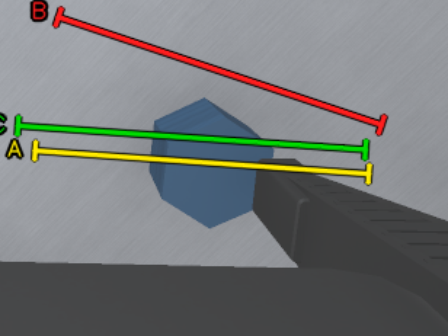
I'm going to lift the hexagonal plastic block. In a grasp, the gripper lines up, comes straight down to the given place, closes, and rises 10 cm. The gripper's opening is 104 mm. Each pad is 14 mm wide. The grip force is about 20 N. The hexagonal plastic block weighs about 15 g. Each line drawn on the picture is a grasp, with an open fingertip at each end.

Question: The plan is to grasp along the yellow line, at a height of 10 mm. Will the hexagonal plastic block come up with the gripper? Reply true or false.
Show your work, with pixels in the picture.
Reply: Open fingertips: (35, 150) and (368, 173)
Way in: clear.
The fingers overlap it by 10 mm from their tips.
Width at the pads: 30 mm
Once gripped, the pads press on it head-on.
Weight: about 15 g
Center of mass: (206, 160), 1 mm horizontally from the middle of where it's gripped
The pads can hold that.
Answer: true
